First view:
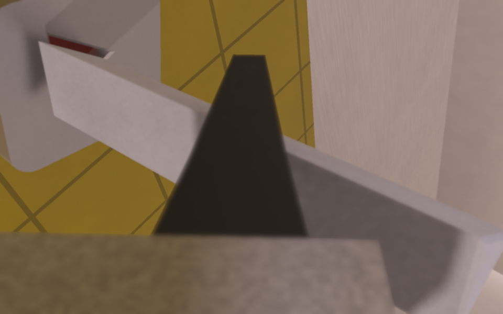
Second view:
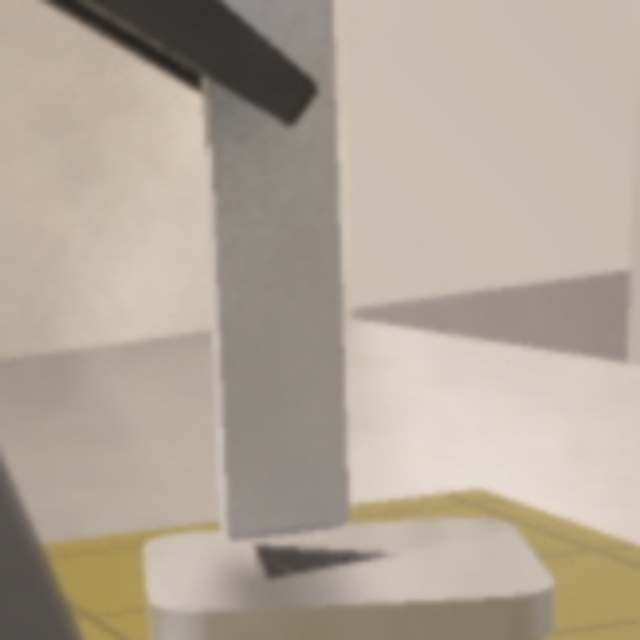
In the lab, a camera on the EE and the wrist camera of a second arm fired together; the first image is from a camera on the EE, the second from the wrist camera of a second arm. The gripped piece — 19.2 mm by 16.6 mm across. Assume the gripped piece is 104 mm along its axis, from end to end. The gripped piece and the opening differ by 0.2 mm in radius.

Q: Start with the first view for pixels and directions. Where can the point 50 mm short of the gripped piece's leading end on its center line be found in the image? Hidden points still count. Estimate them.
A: (213, 142)
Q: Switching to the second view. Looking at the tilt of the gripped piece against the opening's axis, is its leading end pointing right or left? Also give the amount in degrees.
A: right, 1.1 degrees
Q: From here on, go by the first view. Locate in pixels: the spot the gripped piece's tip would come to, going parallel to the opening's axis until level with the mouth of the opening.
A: (56, 66)
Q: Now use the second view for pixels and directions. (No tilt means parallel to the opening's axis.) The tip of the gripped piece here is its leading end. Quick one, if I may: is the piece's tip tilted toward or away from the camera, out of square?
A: Toward
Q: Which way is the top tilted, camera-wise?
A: Away from the camera.
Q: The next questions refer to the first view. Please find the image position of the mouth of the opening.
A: (74, 66)
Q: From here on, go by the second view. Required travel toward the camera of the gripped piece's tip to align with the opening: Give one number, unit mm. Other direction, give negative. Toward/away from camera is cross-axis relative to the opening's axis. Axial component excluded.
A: 1
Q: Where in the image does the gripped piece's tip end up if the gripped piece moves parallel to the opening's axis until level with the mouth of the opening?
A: (266, 558)
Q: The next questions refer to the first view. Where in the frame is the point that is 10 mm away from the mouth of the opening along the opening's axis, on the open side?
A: (99, 81)
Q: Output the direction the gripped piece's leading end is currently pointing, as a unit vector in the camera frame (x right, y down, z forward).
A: [-0.76, -0.36, 0.55]
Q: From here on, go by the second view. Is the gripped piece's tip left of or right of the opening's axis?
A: left
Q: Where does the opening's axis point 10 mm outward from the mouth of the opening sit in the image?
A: (305, 485)
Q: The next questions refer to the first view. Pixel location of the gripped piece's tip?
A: (65, 71)
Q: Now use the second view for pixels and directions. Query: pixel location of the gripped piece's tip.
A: (265, 532)
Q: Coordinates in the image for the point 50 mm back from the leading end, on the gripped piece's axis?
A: (251, 149)
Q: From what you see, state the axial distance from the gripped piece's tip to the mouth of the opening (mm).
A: 3 mm
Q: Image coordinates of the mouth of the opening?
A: (306, 559)
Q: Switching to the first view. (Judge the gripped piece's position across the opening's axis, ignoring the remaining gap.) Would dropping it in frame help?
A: No
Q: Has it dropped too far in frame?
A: Yes
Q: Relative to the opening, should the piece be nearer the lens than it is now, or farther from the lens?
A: Farther
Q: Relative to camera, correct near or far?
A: Far
